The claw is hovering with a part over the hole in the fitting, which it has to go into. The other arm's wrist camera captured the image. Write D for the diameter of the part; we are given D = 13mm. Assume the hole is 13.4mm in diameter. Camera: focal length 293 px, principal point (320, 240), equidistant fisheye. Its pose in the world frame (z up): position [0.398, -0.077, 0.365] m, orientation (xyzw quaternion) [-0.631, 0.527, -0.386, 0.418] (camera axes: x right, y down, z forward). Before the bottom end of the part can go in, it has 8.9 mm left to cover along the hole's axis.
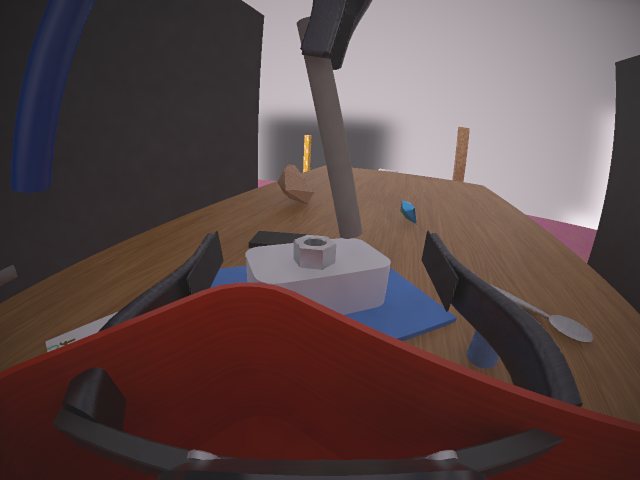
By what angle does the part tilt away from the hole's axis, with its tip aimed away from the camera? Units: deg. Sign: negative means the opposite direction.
3
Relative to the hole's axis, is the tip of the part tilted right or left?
Right
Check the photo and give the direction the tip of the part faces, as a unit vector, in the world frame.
[0.06, -0.23, -0.97]
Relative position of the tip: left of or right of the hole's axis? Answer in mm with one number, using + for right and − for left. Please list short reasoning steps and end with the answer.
Tip at (351, 234), hole at (314, 241)
Gap along the axis ≈ 8.9 mm
Pushed straight in, it lands at (349, 248)
Its miss has a component of 35.4 px right
Scale that way ≈ 1.7 px/mm
Offset = 35.4 / 1.7 = 20.8 mm
Final answer: 20.8
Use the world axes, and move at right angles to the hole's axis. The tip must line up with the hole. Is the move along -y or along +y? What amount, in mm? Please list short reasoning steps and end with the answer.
Move right ≈ -20.9 mm, along [0.09, -1.00, 0.00]
Move farther from the camera ≈ 7.5 mm, along [1.00, 0.09, 0.00]
y: -20.9 × -1.0 + 7.5 × 0.09 = 21.6 mm
Final answer: 21.6 mm +y
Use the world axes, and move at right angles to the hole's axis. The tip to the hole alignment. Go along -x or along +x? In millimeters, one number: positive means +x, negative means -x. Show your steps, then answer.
Move right ≈ -20.9 mm, along [0.09, -1.00, 0.00]
Move farther from the camera ≈ 7.5 mm, along [1.00, 0.09, 0.00]
x: -20.9 × 0.09 + 7.5 × 1.0 = 5.6 mm
Final answer: 5.6
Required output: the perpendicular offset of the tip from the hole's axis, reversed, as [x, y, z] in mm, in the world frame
[5.7, 21.4, 0.0]
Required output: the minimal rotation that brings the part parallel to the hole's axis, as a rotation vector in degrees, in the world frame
[14, 4, 0]
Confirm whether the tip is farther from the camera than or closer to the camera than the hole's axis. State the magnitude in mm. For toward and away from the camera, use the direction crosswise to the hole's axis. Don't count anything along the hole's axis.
7.5 mm closer
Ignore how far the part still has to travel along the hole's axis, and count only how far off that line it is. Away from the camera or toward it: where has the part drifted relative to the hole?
Toward it
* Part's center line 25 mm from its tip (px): (343, 191)
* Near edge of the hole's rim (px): (313, 245)
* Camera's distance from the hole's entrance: 17.6 cm
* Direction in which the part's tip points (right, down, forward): [0.19, 0.91, 0.37]
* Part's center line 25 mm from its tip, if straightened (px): (354, 190)
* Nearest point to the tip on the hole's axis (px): (315, 227)
